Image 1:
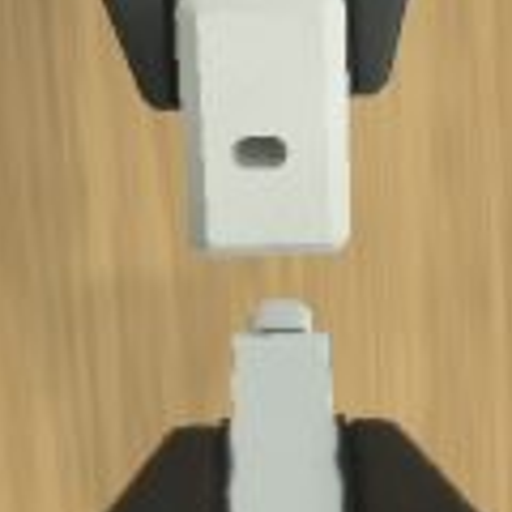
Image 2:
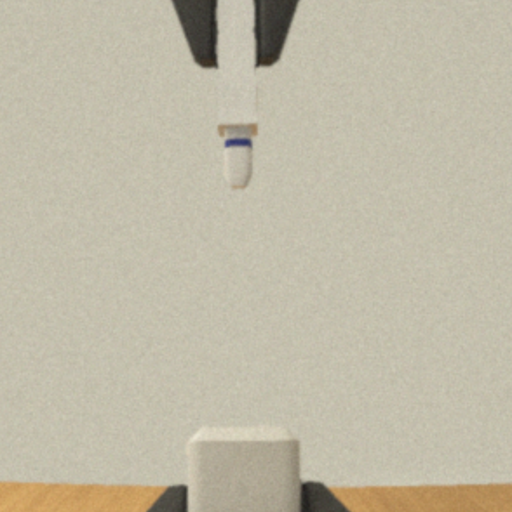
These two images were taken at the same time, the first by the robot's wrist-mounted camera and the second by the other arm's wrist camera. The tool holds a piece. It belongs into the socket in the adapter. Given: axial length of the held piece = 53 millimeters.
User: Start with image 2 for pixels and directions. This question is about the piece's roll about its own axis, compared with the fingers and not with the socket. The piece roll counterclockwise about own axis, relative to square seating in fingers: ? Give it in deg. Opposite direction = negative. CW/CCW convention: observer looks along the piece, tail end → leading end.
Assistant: 0
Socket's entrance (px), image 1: (259, 152)
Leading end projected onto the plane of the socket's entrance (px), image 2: (241, 429)
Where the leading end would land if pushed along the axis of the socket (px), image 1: (272, 134)
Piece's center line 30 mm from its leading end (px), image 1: (284, 466)
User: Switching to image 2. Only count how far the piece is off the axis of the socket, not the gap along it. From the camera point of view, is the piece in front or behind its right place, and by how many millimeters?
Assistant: In front, 2.1 mm
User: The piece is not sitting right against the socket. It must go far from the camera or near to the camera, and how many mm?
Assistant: Far from the camera, by 2.1 mm.
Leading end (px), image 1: (279, 306)
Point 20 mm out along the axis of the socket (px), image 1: (260, 215)
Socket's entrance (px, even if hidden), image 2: (250, 429)
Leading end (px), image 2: (238, 186)
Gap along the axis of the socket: 48.4 mm
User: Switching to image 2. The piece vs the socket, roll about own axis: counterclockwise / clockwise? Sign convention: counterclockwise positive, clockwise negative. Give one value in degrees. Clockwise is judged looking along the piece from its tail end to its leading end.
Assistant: 0
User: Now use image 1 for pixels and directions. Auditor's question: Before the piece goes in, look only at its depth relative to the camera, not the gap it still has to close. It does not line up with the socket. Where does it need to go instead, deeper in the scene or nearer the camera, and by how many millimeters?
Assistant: Deeper in the scene, 2.2 mm
